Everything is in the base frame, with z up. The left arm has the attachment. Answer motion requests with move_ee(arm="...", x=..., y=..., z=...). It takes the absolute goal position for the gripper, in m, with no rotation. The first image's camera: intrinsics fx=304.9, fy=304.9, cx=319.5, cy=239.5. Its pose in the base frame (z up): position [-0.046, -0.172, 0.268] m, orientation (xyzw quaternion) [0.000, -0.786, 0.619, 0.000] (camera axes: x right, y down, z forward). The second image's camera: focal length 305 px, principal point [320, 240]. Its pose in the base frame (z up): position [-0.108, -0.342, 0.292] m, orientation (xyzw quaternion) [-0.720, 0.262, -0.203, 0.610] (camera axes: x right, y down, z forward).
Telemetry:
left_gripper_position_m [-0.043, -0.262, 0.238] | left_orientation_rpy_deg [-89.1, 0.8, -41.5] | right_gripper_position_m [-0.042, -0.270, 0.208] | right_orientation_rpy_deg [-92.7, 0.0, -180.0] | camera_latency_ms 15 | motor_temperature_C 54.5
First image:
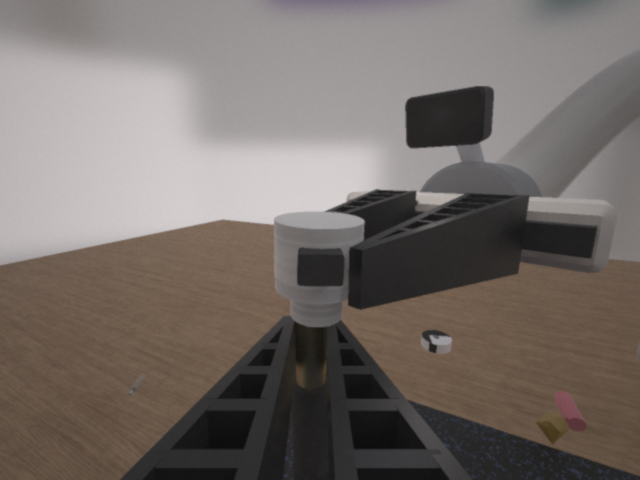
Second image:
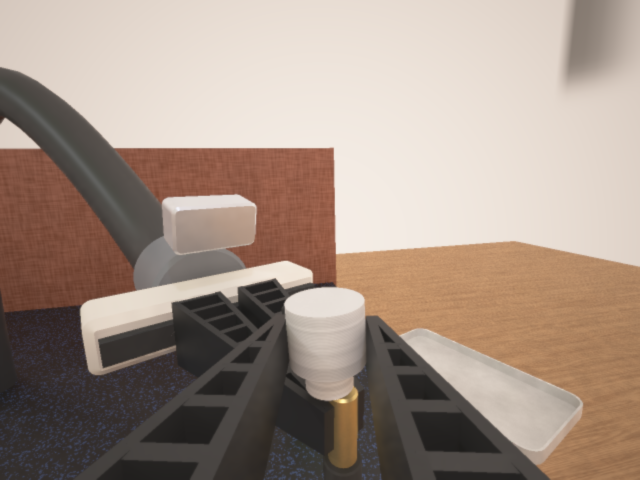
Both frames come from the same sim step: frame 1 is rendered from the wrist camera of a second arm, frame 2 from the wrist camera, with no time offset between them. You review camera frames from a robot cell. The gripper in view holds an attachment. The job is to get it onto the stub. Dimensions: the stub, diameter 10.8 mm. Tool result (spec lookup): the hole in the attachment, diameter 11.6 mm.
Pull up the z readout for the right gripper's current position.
0.208

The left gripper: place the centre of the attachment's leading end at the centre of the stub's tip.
move_ee(arm="left", x=-0.041, y=-0.266, z=0.237)
